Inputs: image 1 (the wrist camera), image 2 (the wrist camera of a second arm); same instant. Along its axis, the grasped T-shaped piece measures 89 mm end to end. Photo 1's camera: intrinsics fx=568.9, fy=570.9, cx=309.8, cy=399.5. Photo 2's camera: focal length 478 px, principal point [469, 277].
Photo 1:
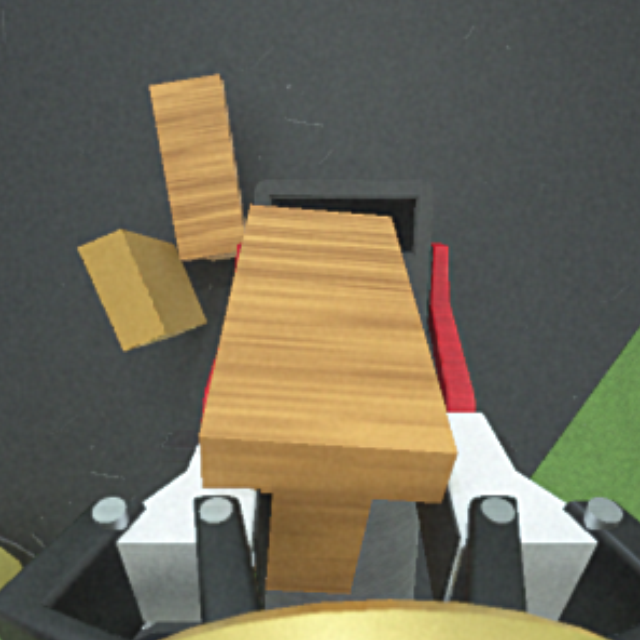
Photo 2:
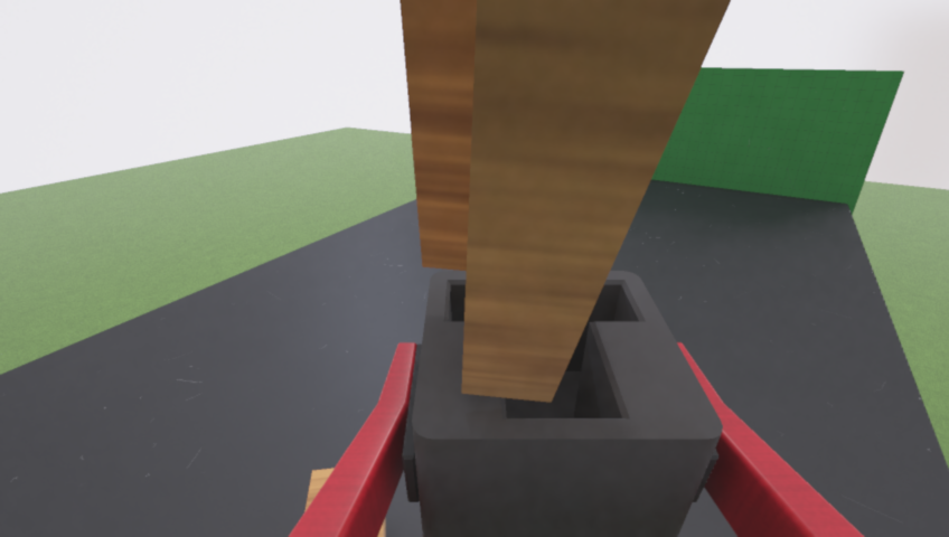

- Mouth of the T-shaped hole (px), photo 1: [342, 272]
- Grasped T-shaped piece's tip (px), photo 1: [314, 275]
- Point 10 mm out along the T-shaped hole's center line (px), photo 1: [343, 275]
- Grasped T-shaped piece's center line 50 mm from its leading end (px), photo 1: [316, 381]
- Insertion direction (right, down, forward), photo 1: [0.03, -0.30, 0.95]
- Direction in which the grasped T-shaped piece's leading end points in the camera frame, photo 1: [0.00, -0.63, 0.78]
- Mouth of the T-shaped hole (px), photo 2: [548, 336]
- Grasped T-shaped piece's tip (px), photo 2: [510, 307]
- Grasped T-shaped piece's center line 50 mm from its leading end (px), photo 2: [555, 67]
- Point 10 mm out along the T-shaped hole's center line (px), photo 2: [552, 296]
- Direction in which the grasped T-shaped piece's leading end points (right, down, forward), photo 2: [-0.03, 0.58, 0.81]
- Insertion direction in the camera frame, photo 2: [0.00, 0.84, 0.54]
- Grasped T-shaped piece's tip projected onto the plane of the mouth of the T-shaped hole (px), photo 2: [509, 336]
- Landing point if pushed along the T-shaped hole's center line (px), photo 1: [315, 273]
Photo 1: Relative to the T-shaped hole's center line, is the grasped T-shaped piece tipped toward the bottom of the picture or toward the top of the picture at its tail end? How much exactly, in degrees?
Down, 22°
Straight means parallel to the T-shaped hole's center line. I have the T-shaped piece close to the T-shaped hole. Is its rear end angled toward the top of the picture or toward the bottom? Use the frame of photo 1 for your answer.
Bottom
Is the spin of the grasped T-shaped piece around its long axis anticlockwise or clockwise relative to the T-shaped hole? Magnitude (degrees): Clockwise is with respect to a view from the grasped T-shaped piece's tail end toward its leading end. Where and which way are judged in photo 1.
Clockwise, 5°
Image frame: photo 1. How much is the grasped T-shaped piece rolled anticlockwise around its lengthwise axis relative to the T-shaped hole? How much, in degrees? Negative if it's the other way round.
-5
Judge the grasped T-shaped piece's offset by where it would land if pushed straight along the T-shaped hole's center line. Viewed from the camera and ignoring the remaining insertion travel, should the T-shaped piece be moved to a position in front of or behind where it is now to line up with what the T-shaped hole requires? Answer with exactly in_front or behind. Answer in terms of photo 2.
behind
